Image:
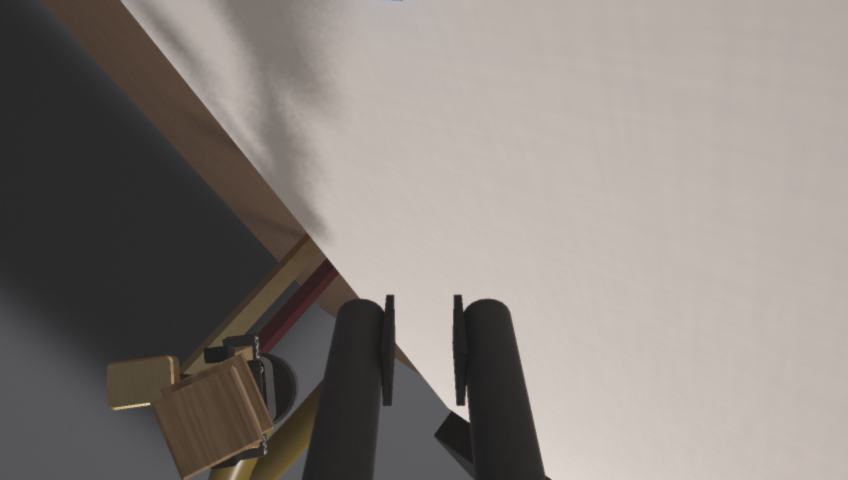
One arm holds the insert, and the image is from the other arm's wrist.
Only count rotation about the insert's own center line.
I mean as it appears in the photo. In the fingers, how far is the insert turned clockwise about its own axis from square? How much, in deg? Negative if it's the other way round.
-18
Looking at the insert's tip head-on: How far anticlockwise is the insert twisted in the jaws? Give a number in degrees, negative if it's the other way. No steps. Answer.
+18
